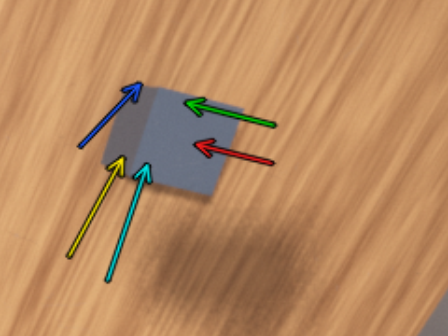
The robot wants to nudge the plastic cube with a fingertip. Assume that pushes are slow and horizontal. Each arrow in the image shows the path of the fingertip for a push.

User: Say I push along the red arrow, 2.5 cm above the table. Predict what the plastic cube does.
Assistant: It slides along with almost no turn.
